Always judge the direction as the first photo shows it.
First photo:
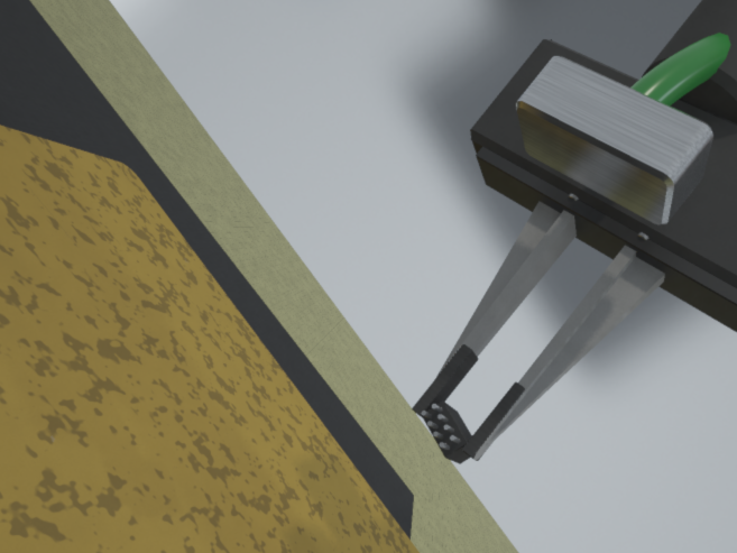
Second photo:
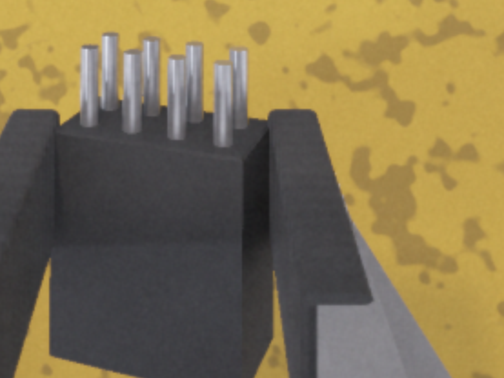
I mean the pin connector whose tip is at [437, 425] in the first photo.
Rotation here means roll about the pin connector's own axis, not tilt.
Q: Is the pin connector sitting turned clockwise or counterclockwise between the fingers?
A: Clockwise

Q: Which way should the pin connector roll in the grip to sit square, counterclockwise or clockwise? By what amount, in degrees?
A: Counterclockwise, 20°
